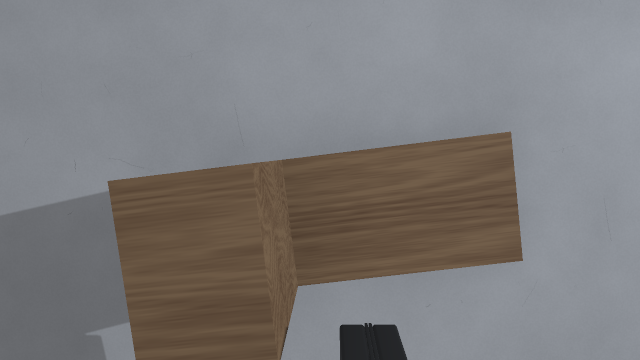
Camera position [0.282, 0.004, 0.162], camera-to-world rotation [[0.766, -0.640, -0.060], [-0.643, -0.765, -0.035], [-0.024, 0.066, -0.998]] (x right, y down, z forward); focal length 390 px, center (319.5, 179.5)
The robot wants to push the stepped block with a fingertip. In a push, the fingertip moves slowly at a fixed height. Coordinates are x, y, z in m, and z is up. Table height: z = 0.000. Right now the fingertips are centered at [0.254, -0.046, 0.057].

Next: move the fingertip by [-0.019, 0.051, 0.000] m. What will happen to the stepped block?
It slides, and turns clockwise by about 20° (seen from above).

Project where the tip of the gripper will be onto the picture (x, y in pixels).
[196, 261]

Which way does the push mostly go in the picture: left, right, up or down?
left
